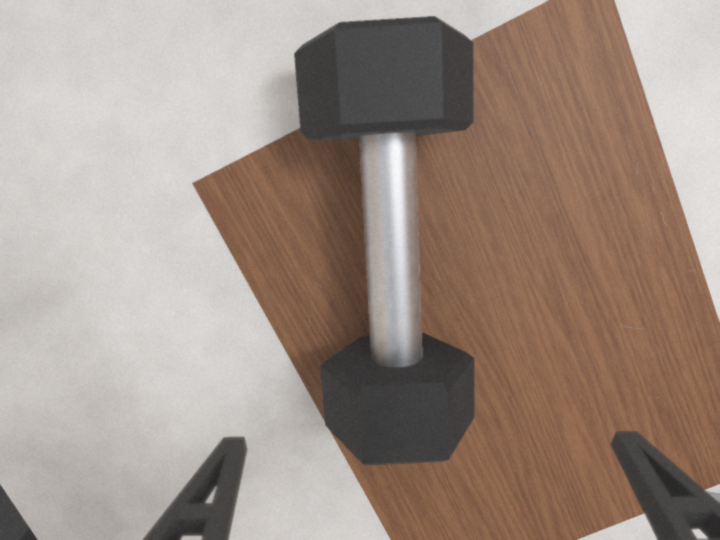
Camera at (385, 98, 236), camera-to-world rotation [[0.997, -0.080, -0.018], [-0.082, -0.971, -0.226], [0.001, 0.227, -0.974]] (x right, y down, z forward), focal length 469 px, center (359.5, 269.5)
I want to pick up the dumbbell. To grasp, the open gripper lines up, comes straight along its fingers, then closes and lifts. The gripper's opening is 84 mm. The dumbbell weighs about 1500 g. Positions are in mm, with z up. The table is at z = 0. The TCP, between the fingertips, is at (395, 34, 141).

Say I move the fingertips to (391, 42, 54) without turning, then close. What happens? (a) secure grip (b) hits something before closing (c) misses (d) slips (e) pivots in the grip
c

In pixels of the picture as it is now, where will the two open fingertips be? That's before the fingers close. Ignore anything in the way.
(281, 301) and (488, 298)

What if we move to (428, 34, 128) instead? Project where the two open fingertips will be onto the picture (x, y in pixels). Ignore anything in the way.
(386, 404) and (717, 399)

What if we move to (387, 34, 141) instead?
(207, 446) and (574, 441)
